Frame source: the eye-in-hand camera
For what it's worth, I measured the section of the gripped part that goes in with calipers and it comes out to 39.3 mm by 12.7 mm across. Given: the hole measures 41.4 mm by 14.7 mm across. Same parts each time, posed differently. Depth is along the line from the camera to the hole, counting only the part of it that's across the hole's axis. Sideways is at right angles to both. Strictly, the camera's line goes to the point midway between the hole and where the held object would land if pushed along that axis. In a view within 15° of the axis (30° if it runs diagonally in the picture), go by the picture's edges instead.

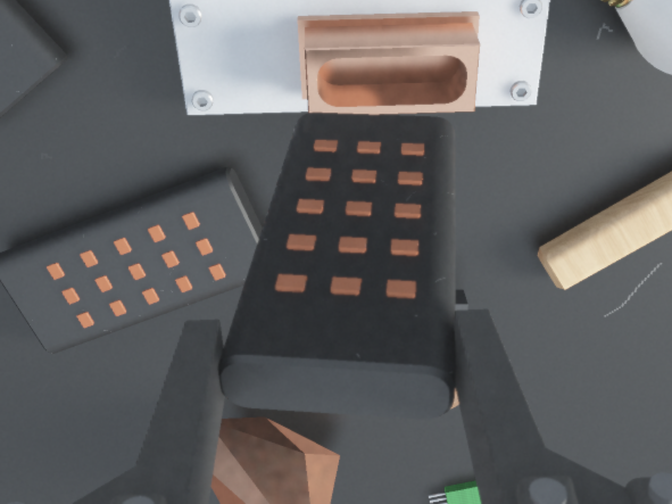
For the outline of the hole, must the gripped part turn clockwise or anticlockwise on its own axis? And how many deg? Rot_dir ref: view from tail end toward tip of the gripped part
0 deg

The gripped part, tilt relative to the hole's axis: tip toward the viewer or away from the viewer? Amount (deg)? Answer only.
1 deg away

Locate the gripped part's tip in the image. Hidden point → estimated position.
(375, 135)

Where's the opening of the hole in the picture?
(392, 81)

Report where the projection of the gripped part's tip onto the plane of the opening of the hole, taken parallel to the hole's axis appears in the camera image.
(368, 82)

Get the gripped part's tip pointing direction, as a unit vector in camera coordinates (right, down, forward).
[0.09, -0.59, 0.80]

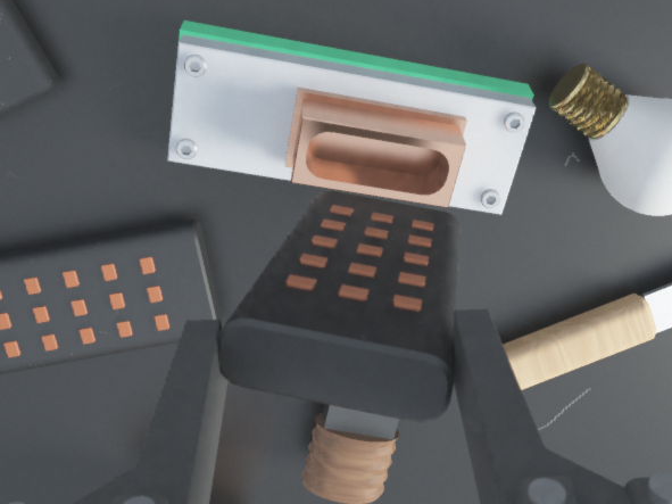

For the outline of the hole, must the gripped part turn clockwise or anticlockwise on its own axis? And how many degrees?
3 deg clockwise

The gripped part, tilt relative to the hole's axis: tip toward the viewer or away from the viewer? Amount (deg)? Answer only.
13 deg away

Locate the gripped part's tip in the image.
(385, 223)

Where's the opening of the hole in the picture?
(377, 164)

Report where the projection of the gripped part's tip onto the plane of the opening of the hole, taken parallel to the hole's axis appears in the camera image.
(378, 178)

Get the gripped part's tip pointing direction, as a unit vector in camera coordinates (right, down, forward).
[0.13, -0.30, 0.95]

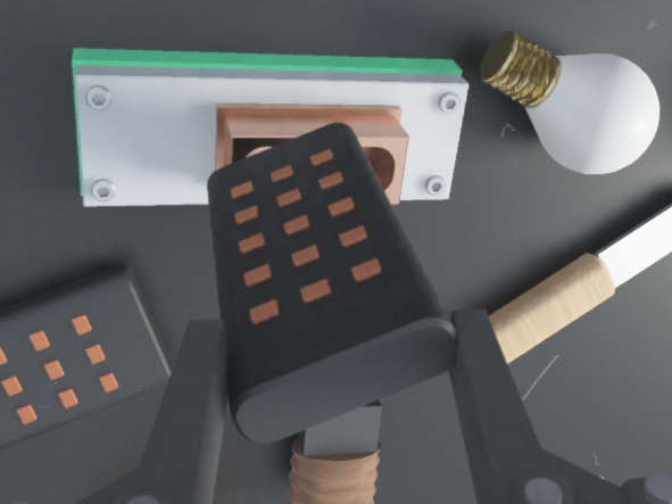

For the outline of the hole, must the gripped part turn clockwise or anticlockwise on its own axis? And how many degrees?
25 deg clockwise

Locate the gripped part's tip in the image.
(283, 165)

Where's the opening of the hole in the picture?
(320, 172)

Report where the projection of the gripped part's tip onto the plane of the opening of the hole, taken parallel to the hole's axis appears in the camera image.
(278, 154)

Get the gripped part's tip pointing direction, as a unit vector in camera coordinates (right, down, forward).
[-0.21, -0.50, 0.84]

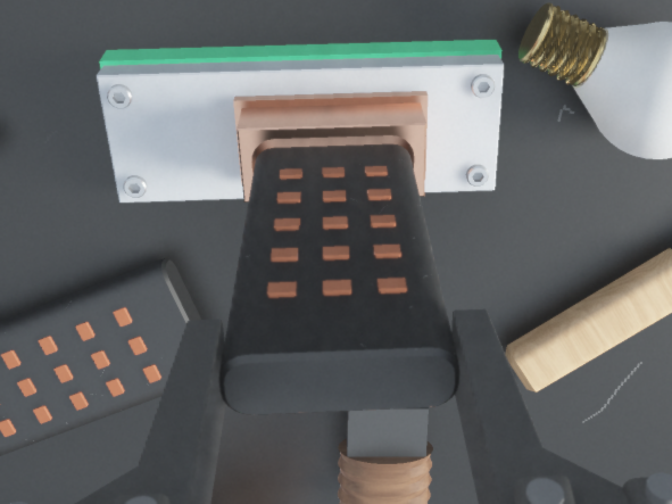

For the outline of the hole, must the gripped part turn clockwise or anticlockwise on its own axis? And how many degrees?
0 deg

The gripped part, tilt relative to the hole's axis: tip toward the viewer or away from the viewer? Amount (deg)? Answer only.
0 deg

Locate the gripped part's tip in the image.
(333, 167)

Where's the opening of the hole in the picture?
(333, 164)

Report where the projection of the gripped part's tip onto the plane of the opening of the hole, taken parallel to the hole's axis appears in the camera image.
(333, 164)

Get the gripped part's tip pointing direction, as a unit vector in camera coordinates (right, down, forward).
[-0.05, -0.49, 0.87]

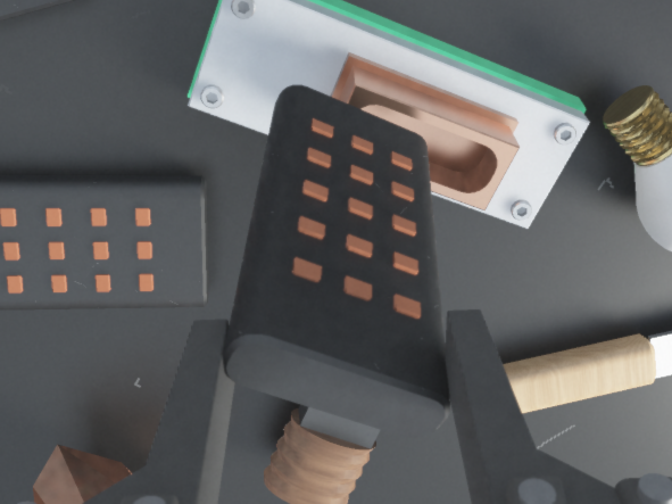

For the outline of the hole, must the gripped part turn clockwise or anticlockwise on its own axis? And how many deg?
3 deg anticlockwise

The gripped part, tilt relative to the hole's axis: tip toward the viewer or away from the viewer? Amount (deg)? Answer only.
8 deg toward

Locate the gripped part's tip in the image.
(351, 128)

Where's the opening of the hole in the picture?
(423, 150)

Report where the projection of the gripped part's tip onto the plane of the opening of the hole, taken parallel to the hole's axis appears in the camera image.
(350, 114)

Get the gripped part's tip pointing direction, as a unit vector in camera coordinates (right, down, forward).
[0.01, -0.62, 0.79]

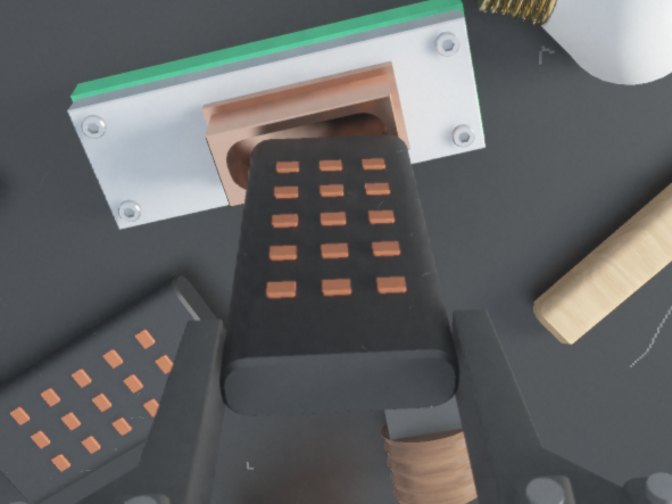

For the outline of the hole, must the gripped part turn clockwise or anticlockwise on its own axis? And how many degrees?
12 deg anticlockwise

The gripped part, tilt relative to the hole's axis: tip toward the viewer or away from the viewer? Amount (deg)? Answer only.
1 deg toward

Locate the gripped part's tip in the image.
(330, 158)

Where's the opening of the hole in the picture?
(307, 152)

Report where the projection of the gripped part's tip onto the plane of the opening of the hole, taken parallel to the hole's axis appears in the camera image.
(329, 155)

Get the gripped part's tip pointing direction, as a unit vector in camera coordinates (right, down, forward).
[-0.06, -0.52, 0.85]

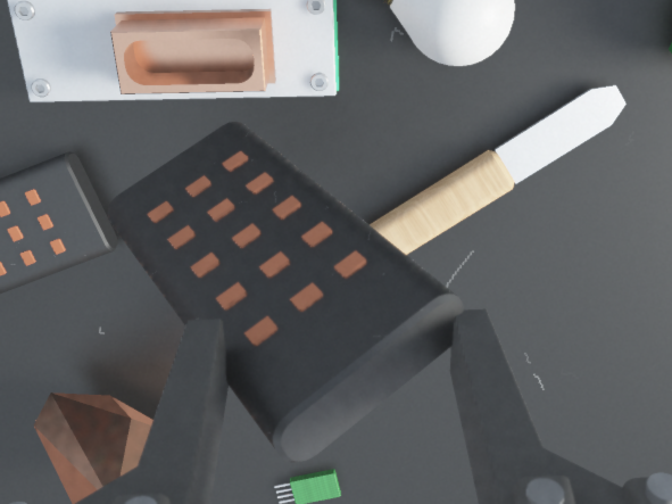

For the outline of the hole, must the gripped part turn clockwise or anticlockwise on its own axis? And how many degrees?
22 deg clockwise

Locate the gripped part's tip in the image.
(182, 177)

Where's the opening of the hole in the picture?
(189, 62)

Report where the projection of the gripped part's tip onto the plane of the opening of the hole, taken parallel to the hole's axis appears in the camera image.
(224, 77)

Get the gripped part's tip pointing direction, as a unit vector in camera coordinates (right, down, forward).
[-0.54, -0.45, 0.71]

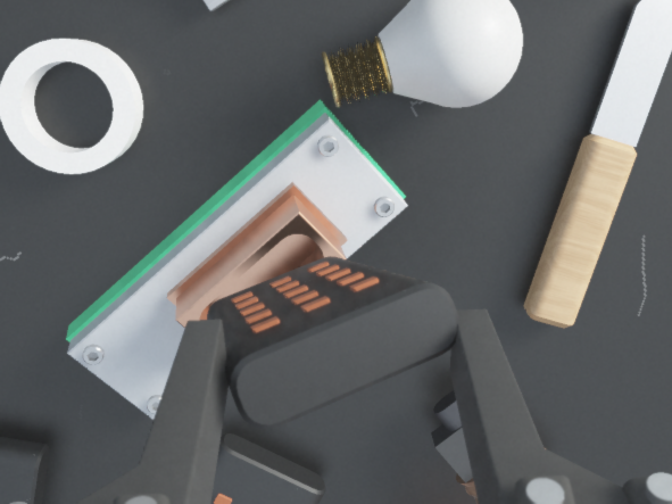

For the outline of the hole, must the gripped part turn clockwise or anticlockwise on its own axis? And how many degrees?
24 deg anticlockwise

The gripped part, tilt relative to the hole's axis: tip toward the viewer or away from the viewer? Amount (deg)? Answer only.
20 deg away

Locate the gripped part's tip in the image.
(280, 300)

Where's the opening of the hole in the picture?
(261, 290)

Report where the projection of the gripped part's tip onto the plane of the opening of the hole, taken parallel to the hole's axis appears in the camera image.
(274, 270)

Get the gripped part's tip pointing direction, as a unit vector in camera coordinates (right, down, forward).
[-0.23, -0.02, 0.97]
